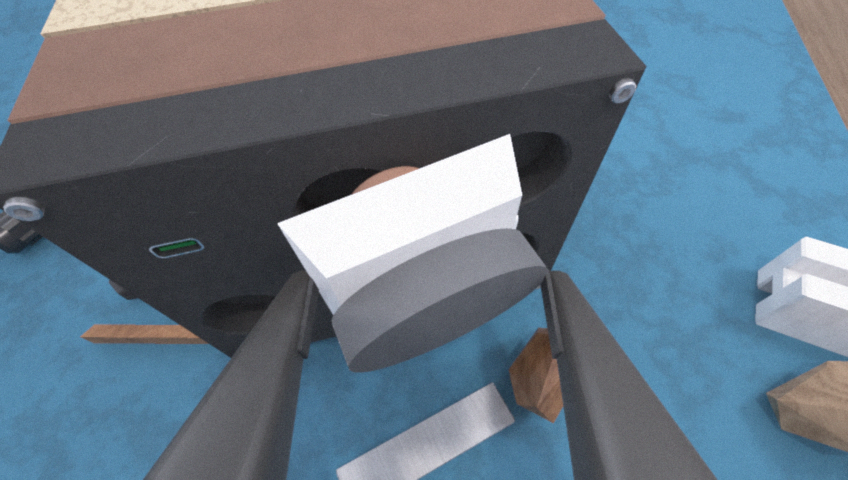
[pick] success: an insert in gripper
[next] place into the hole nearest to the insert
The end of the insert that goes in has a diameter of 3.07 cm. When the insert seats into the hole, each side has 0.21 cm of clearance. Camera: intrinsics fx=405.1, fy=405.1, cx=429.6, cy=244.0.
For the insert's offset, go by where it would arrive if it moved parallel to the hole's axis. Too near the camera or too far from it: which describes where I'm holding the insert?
Too near the camera.
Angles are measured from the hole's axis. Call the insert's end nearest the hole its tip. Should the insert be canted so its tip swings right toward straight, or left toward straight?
Right
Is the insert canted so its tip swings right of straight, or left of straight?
Left
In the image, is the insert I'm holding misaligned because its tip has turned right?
No
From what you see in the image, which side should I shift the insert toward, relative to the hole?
The left
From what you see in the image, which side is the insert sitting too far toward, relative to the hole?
The right
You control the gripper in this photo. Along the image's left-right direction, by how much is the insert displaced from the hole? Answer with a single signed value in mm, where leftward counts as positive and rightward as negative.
-11.0 mm
